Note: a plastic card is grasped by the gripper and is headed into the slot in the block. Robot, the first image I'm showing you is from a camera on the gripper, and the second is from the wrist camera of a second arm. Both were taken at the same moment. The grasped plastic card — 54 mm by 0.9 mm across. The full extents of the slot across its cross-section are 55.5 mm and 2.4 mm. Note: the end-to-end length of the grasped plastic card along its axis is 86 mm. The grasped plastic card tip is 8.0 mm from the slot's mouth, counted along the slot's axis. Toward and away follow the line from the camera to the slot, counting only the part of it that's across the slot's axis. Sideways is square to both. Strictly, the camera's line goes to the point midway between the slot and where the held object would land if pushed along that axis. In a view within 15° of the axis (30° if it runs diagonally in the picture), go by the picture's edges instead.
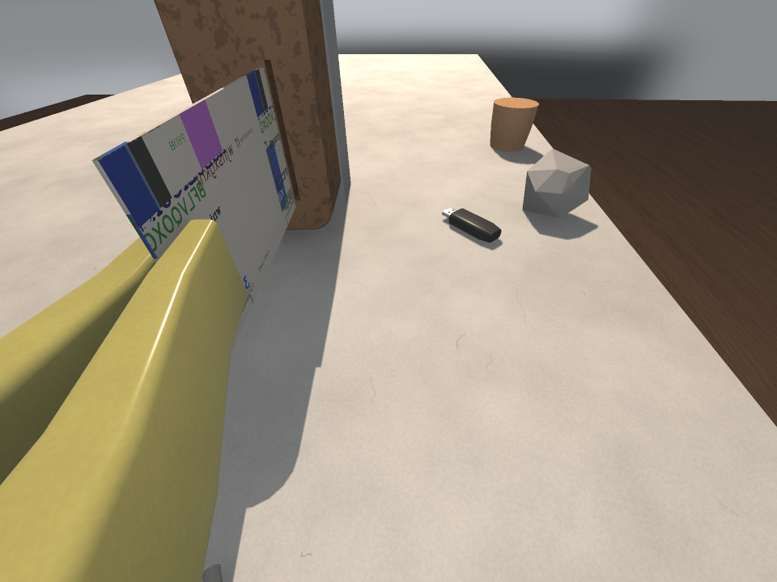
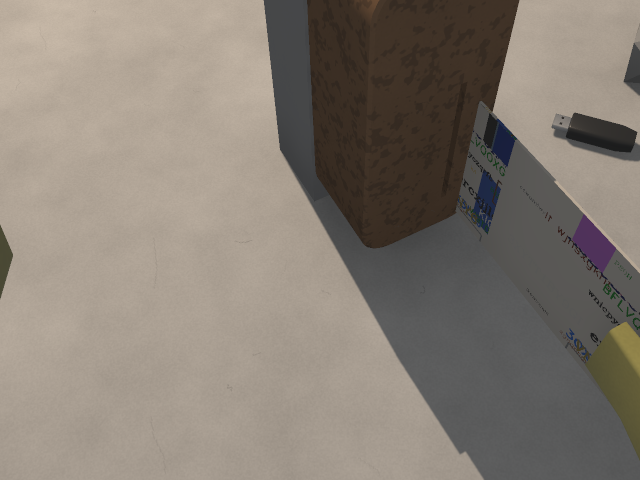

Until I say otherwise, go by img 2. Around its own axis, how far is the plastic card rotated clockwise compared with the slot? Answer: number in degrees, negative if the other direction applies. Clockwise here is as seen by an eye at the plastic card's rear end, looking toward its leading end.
0.0

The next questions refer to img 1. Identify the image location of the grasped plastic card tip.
(280, 146)

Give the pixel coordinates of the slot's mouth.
(284, 139)

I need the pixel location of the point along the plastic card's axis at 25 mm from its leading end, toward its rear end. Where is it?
(262, 171)

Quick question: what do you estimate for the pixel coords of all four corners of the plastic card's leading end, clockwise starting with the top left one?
(262, 70), (264, 70), (295, 204), (293, 204)

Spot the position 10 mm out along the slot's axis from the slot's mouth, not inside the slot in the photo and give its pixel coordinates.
(278, 147)

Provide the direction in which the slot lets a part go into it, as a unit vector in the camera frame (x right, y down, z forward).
[0.00, -0.67, 0.74]

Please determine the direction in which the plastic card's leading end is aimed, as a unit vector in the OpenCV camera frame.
[0.00, -0.67, 0.74]

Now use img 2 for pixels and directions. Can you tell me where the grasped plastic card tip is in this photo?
(467, 160)

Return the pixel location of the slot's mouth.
(452, 145)

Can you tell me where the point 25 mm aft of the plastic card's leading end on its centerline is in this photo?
(512, 213)

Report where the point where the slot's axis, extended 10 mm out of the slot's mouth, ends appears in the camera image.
(469, 165)

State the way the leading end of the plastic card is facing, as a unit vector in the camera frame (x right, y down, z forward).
[-0.46, -0.72, 0.52]

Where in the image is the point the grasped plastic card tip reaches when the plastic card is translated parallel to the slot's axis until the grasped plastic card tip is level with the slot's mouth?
(453, 145)

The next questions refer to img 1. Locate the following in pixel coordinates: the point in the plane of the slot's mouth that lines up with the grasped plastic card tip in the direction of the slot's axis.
(285, 139)
